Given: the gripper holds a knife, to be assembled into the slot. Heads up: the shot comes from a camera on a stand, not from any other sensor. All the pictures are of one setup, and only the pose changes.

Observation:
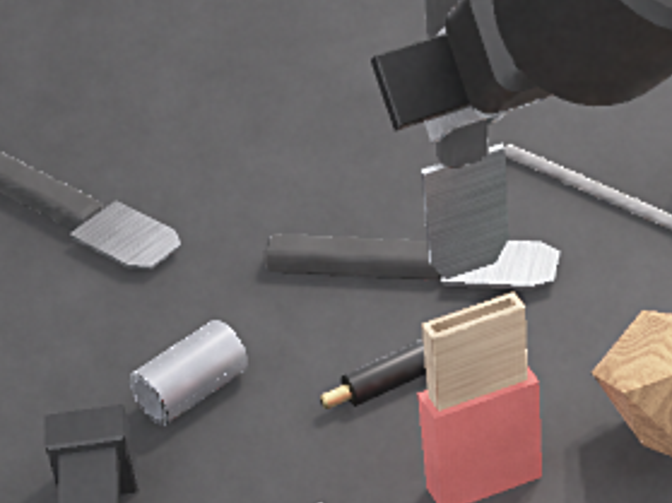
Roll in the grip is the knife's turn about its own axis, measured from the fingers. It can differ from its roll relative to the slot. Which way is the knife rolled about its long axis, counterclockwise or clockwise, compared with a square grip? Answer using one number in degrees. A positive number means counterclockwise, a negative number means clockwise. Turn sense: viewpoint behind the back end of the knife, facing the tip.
0
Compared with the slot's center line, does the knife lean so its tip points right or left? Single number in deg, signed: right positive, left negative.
0
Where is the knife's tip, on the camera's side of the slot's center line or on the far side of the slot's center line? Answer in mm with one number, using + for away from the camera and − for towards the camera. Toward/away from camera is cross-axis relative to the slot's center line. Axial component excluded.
0.0
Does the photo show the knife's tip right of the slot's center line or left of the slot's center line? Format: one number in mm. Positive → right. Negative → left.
0.0
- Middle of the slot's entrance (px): x=473, y=315
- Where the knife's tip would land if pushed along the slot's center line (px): x=473, y=315

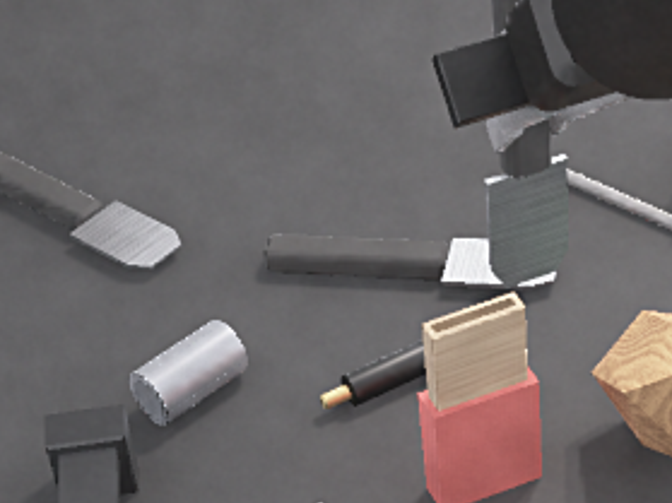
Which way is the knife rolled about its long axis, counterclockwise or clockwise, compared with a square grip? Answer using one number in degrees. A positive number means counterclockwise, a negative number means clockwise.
2
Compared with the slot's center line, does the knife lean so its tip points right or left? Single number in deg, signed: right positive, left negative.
0
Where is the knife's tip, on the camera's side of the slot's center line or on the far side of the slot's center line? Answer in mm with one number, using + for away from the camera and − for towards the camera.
4.7
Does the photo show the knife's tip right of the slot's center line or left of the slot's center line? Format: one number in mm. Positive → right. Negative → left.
18.4
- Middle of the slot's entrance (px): x=473, y=315
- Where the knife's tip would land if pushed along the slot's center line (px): x=531, y=301

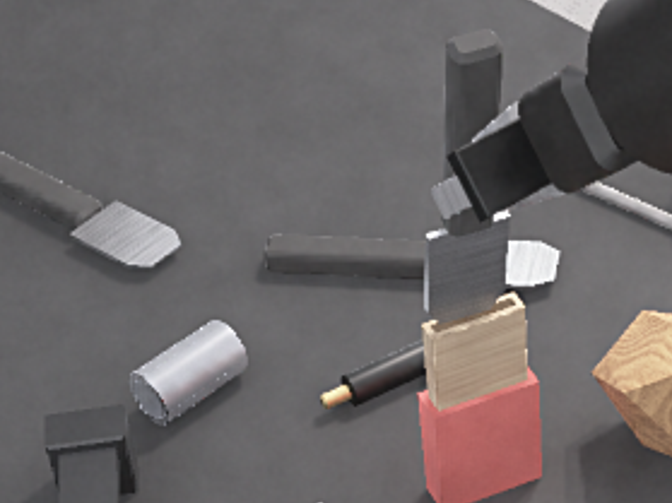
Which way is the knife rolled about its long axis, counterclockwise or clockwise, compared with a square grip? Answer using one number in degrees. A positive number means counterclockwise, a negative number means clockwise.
-17
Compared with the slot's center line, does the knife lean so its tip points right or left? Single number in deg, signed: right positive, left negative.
-4
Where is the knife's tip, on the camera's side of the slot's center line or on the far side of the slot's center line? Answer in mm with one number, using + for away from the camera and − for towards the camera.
-0.8
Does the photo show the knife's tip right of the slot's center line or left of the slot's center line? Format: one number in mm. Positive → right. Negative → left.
-2.8
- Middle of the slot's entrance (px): x=473, y=315
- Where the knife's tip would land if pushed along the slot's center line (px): x=464, y=317

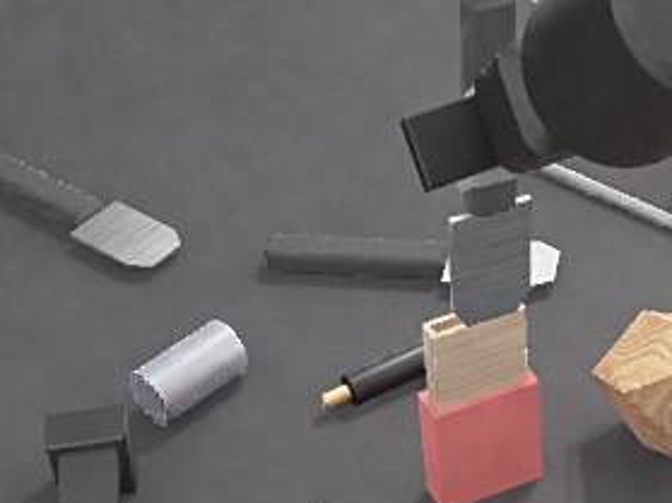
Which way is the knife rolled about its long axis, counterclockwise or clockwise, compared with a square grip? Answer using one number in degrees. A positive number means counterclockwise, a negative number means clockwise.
0
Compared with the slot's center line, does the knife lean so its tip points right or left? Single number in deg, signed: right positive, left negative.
-2
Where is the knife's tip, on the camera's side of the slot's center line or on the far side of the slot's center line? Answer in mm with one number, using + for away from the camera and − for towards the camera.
-10.7
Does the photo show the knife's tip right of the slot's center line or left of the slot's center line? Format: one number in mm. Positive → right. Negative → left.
5.4
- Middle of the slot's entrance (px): x=473, y=315
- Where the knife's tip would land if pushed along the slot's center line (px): x=491, y=336

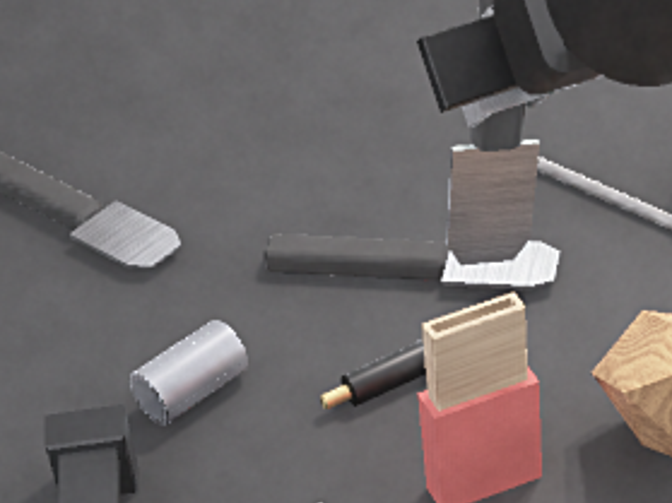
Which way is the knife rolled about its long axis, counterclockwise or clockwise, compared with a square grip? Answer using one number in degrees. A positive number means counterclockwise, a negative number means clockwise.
-12
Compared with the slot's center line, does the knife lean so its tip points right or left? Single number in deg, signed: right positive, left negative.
-6
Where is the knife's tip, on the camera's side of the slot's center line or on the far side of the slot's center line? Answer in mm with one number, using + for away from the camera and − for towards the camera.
1.1
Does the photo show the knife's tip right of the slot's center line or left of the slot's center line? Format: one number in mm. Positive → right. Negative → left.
5.1
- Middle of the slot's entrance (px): x=473, y=315
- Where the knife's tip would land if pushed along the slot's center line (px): x=489, y=311

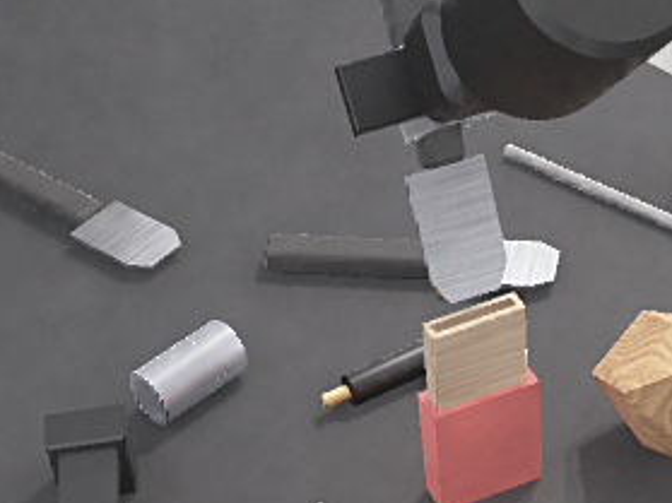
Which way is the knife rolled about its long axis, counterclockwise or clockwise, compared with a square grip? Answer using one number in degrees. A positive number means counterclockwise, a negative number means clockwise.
4
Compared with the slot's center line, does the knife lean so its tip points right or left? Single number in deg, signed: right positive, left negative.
9
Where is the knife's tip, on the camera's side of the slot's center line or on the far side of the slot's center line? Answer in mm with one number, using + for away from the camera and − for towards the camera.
3.2
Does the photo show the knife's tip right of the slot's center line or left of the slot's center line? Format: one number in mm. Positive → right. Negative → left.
0.8
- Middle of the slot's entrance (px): x=473, y=315
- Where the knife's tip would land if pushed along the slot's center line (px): x=475, y=308

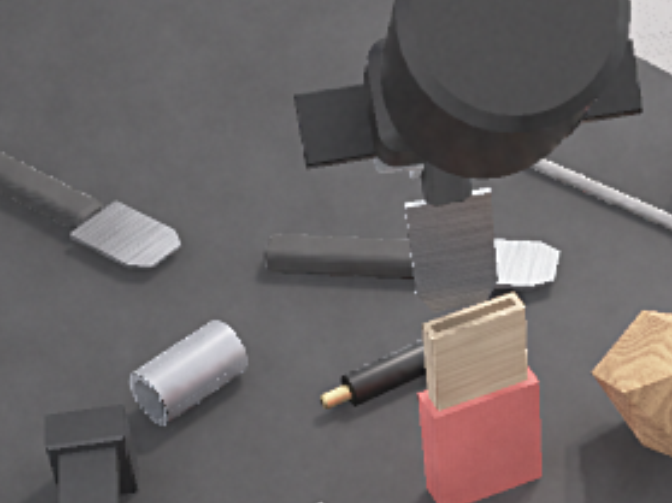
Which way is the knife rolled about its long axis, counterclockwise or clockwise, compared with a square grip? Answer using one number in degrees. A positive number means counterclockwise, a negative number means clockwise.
0
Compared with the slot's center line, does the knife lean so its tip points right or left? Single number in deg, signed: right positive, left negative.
1
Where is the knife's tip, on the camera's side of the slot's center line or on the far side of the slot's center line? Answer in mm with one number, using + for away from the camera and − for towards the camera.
2.3
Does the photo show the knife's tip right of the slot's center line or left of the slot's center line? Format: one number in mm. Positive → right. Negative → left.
-4.3
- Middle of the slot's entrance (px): x=473, y=315
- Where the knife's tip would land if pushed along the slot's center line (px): x=459, y=311

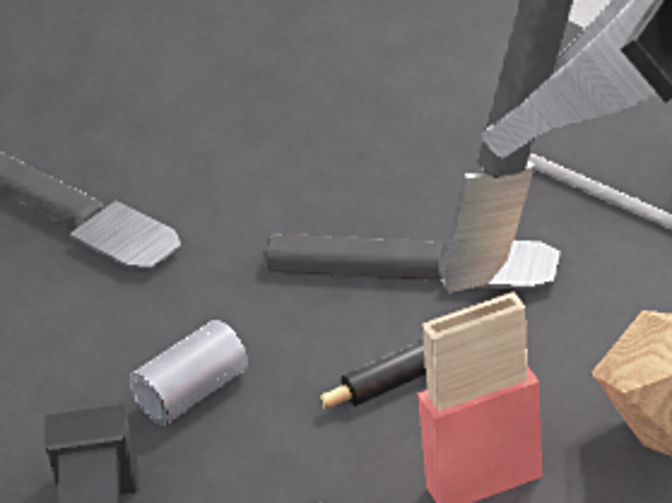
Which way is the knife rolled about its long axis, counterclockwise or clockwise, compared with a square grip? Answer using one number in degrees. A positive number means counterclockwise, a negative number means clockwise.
-30
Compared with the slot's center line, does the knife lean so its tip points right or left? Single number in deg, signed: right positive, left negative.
-17
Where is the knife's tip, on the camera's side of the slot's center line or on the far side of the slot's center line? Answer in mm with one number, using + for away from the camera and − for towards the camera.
3.1
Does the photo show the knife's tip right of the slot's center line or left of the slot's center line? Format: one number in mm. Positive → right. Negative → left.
-1.1
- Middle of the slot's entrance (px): x=473, y=315
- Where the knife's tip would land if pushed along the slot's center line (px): x=469, y=308
